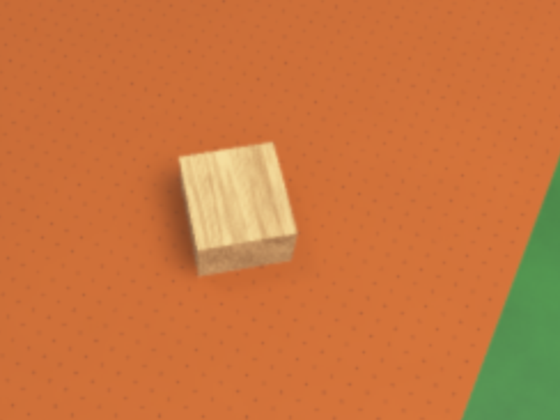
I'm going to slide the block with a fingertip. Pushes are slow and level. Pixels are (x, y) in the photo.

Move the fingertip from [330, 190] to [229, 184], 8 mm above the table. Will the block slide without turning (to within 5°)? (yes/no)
no

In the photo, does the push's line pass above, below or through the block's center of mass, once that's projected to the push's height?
Above it

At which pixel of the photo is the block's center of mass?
[235, 209]

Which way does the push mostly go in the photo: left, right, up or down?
left
